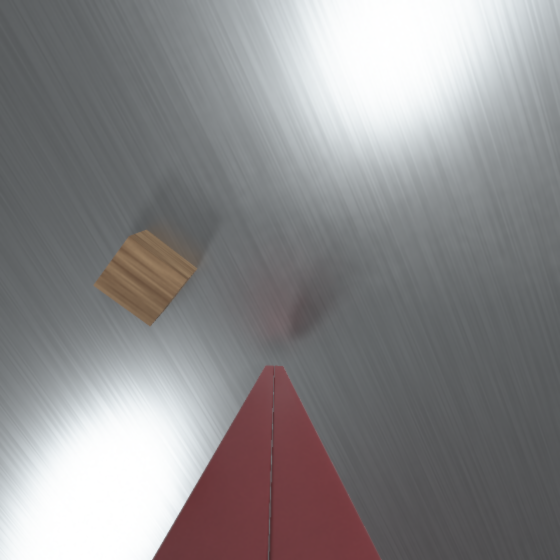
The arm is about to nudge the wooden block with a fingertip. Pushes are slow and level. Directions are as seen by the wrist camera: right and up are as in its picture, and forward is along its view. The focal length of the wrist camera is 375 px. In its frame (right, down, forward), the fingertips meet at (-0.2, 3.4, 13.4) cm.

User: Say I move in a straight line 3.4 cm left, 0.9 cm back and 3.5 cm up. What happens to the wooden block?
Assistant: It slides, and turns counterclockwise by about 30° (seen from above).
